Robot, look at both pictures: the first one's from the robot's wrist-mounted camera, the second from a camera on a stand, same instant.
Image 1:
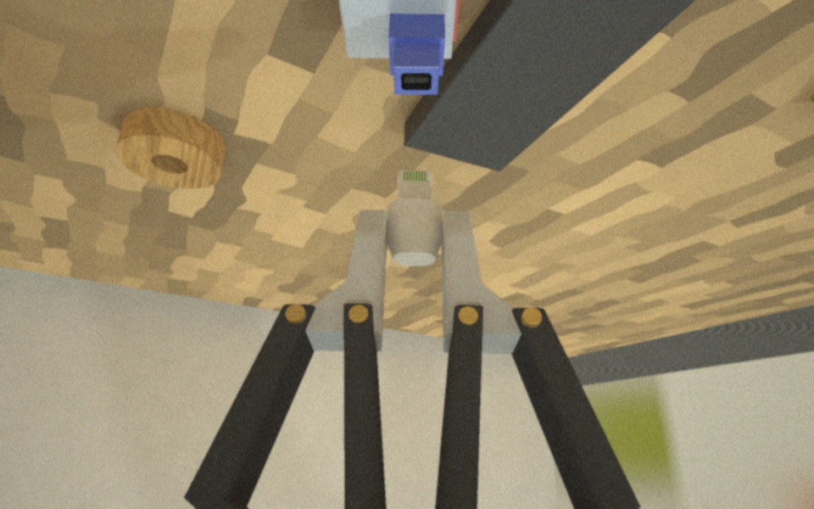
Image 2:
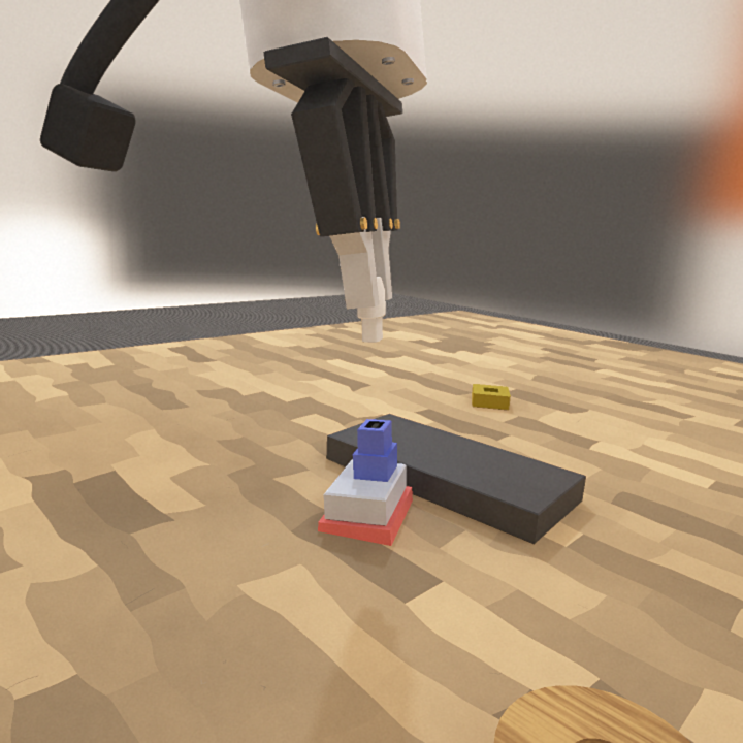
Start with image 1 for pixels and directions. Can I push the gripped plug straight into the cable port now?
Yes. It's lined up and straight, so slide it straight in.
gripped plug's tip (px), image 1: (414, 177)
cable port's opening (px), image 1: (416, 81)
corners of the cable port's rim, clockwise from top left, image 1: (400, 72), (432, 73), (431, 90), (401, 90)
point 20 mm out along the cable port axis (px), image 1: (415, 126)
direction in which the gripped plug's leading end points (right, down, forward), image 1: [0.02, -0.88, 0.47]
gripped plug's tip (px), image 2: (372, 340)
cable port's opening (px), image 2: (374, 424)
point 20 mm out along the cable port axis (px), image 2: (373, 383)
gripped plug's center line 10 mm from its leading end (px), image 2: (371, 318)
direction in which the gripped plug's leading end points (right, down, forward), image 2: [0.03, 0.97, 0.23]
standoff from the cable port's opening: 4.00 cm
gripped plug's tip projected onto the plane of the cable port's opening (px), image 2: (374, 424)
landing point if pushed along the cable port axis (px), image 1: (416, 81)
